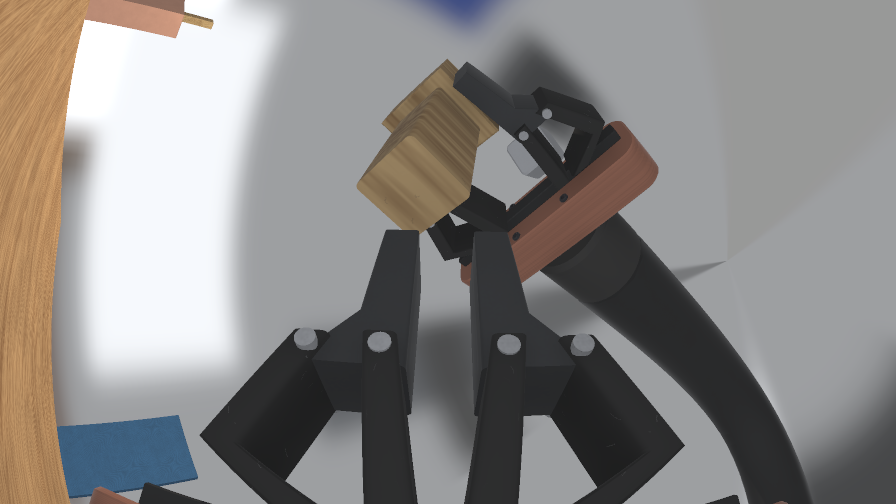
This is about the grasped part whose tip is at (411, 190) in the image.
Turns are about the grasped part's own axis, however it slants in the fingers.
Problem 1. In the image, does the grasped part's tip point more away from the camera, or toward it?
toward
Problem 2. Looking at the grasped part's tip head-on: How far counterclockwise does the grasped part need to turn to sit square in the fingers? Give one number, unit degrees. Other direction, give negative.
6.2
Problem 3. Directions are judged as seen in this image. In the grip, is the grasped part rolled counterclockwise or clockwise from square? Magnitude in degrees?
6.2 degrees clockwise
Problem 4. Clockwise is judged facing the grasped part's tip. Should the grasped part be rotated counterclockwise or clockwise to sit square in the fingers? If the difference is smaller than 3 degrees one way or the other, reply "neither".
counterclockwise
